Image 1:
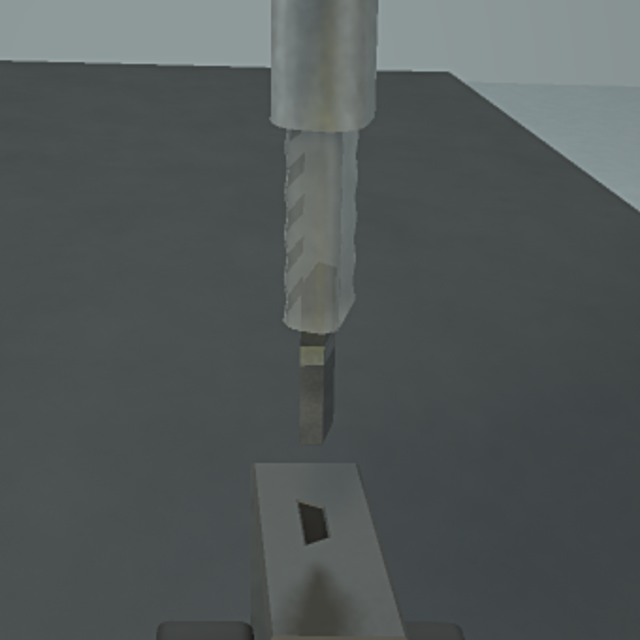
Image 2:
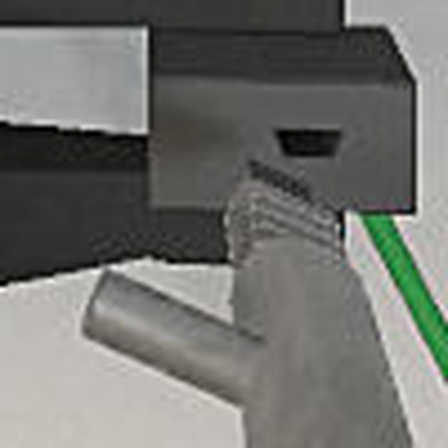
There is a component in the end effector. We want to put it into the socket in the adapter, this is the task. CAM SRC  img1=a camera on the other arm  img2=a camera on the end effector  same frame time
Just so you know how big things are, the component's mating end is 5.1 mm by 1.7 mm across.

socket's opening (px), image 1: [313, 521]
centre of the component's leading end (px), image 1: [318, 431]
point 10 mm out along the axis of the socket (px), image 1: [315, 420]
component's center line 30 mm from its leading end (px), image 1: [323, 78]
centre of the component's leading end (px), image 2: [273, 180]
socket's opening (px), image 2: [308, 144]
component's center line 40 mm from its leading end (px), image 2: [315, 384]
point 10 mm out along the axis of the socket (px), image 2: [318, 180]
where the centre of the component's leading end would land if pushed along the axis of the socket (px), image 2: [265, 140]
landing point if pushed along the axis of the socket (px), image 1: [316, 549]

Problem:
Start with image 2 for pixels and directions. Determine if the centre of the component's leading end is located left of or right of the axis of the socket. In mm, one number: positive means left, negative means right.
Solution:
3

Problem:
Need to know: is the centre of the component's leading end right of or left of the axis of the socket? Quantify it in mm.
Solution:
left, 3 mm

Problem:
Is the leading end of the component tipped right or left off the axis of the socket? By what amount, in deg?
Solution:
0°

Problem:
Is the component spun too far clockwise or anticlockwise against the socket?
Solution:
clockwise

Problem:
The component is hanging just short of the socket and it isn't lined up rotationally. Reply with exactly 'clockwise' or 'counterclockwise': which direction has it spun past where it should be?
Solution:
clockwise

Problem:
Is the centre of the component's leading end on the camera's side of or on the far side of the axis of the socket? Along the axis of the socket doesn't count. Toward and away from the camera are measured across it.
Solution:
camera's side

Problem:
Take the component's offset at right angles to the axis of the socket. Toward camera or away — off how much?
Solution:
1 mm toward the camera.

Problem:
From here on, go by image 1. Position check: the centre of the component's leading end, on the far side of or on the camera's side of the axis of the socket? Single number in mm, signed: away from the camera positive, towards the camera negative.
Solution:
-4

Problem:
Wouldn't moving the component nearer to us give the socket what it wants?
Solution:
No
